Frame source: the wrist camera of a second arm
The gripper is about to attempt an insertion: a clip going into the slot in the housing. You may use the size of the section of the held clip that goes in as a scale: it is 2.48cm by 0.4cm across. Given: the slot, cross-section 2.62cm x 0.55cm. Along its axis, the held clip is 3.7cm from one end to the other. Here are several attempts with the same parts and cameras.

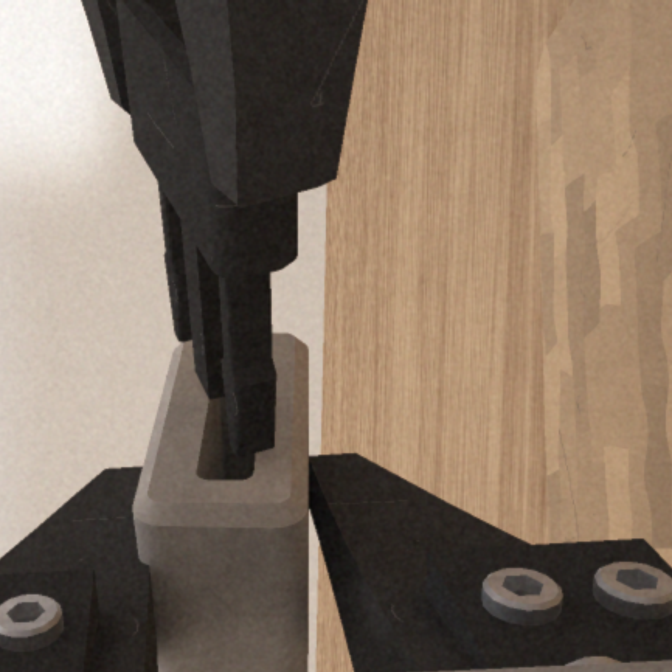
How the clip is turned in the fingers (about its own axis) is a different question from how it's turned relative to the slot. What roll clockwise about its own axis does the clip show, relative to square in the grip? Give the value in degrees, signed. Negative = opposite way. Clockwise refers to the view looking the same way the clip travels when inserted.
0
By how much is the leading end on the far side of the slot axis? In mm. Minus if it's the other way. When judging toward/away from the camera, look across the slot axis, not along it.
1
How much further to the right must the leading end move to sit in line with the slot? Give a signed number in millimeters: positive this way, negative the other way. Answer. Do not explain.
1
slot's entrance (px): (233, 407)
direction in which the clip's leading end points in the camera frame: [0.13, 0.73, 0.68]

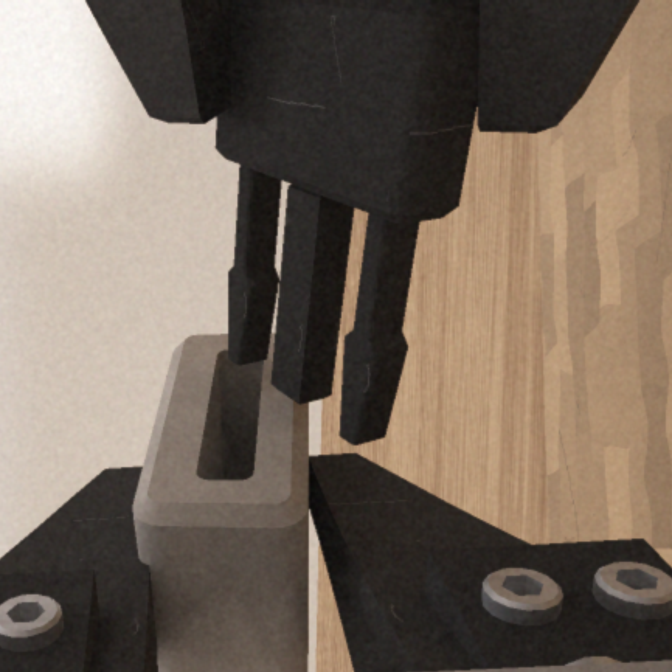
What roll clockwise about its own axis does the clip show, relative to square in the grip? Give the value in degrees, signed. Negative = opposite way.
27
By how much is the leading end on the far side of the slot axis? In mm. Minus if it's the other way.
0
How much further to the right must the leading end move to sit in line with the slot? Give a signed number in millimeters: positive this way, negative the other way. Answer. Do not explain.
-7
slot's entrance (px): (233, 407)
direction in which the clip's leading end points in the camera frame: [0.00, 0.87, 0.50]

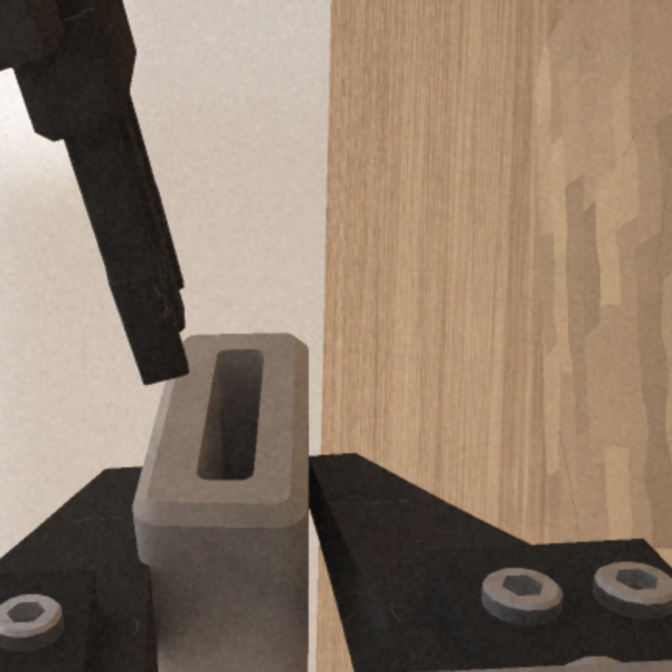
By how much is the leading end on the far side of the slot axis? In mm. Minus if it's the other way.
-5
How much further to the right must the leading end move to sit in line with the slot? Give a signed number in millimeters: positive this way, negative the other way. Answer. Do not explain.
6
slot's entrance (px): (233, 407)
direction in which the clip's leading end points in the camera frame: [0.29, 0.83, 0.48]

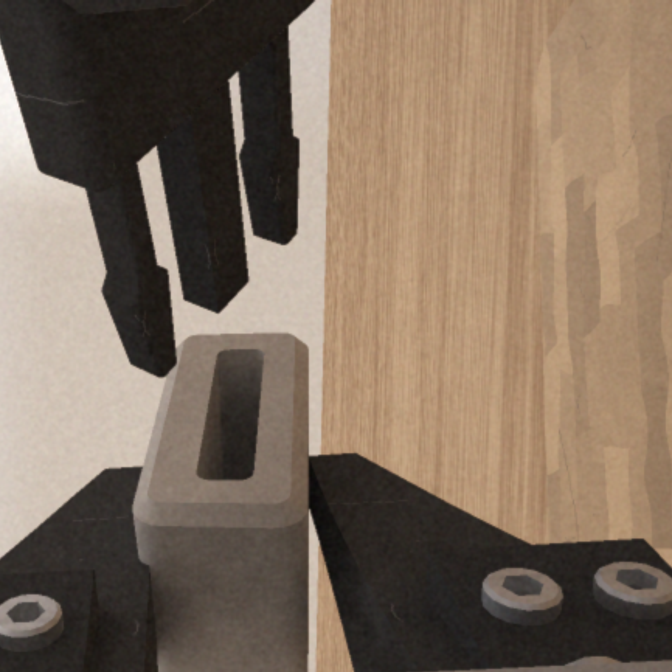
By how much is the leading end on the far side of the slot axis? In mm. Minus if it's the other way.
-3
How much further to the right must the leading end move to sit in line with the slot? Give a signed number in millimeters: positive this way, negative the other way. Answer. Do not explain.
1
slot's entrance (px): (233, 407)
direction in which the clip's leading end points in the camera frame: [0.18, 0.62, 0.77]

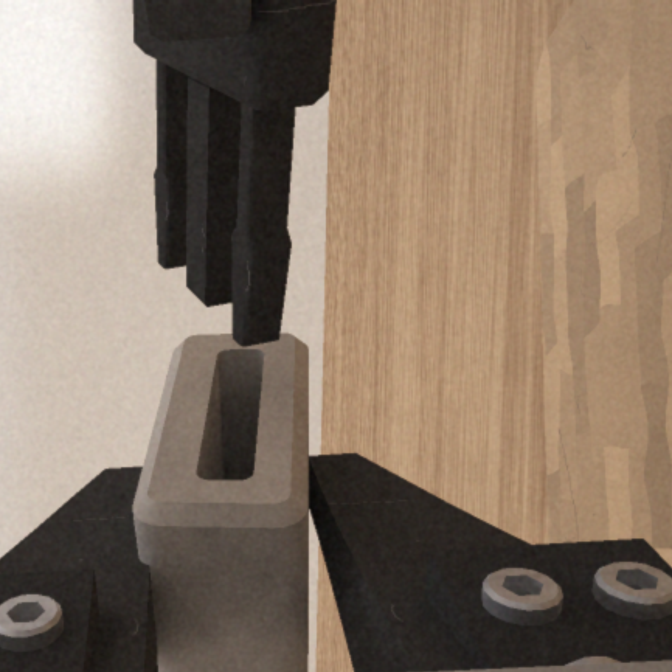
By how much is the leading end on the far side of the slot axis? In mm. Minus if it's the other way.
3
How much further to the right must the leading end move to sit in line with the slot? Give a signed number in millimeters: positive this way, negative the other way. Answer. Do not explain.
1
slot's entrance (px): (233, 407)
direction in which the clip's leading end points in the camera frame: [0.03, 0.83, 0.55]

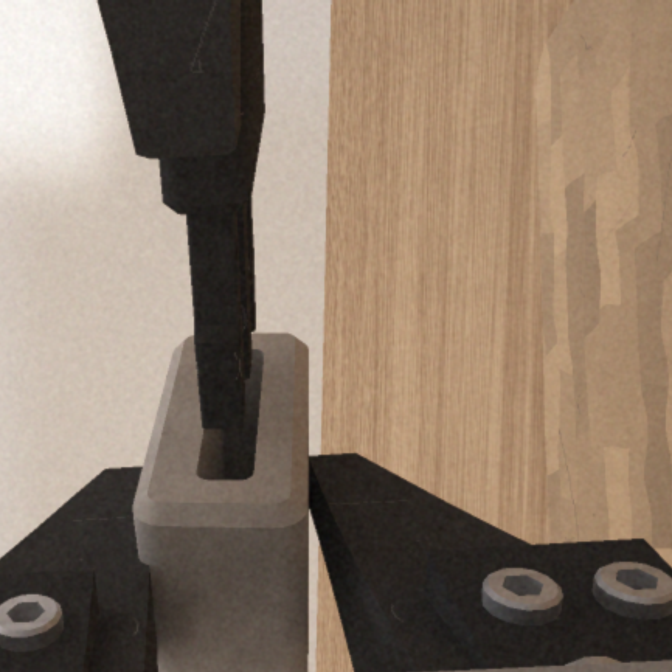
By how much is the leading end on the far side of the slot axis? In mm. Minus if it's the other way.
0
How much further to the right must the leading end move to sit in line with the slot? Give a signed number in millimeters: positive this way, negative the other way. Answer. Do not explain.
0
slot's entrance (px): (233, 407)
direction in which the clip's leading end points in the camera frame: [0.11, 0.83, 0.54]

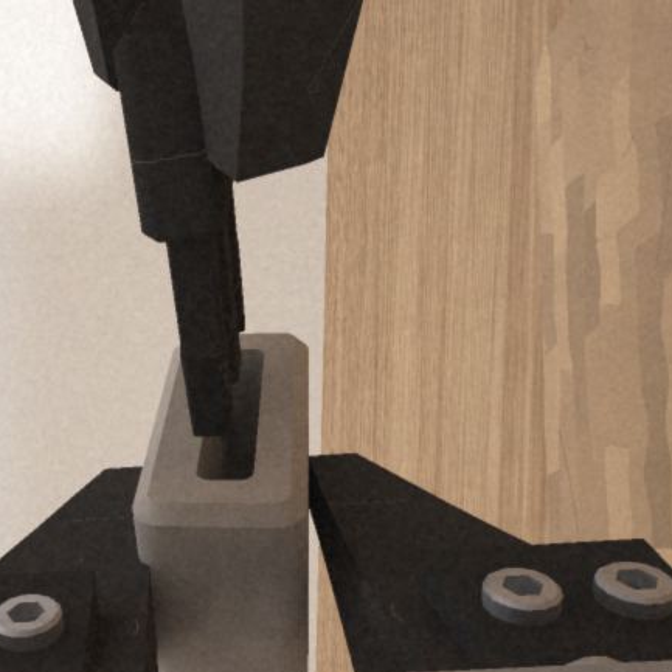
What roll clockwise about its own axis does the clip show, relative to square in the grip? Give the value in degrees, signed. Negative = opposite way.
26
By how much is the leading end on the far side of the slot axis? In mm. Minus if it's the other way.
3
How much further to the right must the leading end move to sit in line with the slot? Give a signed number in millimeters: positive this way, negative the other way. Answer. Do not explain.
1
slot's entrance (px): (233, 407)
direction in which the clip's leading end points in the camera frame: [0.16, 0.80, 0.58]

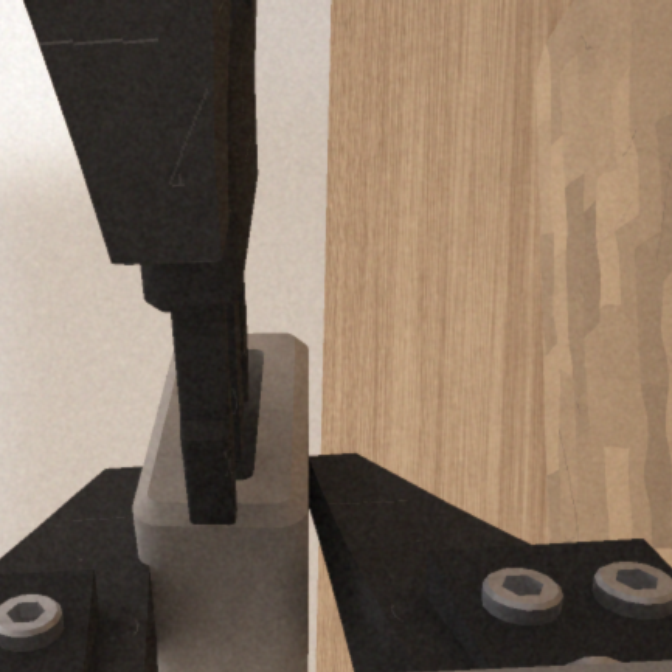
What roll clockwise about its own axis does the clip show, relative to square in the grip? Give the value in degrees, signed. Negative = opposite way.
0
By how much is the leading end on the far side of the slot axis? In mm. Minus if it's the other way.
-10
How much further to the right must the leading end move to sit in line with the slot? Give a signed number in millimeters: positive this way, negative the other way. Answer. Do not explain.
1
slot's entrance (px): (233, 407)
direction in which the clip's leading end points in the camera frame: [0.11, 0.82, 0.56]
